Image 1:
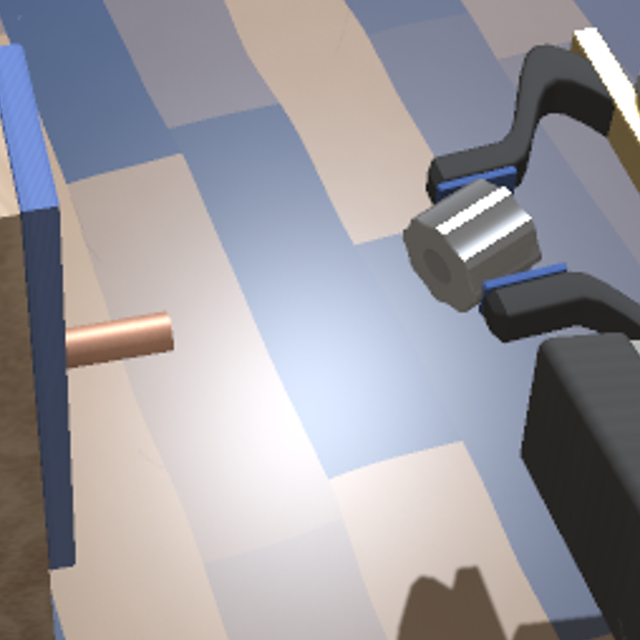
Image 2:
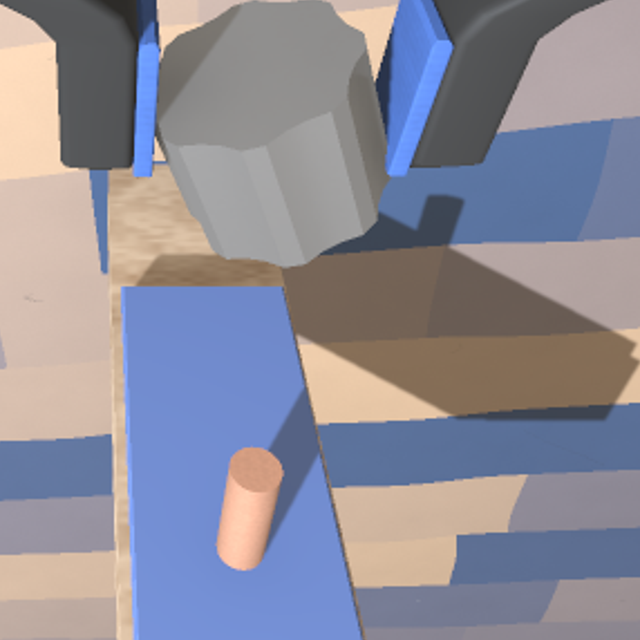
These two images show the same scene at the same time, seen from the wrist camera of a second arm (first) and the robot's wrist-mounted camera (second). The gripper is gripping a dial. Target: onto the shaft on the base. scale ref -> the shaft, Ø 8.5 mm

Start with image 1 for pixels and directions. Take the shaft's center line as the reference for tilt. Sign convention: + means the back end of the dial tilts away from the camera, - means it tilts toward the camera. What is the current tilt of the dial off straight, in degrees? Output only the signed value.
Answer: +7

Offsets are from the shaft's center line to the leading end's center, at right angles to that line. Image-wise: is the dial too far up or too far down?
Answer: Too far up

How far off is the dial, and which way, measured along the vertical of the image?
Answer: 4 mm toward the top

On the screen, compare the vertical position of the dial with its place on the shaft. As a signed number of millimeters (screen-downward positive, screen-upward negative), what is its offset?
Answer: -4 mm

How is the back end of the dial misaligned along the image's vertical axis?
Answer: Tilted up

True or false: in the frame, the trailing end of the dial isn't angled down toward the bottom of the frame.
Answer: True
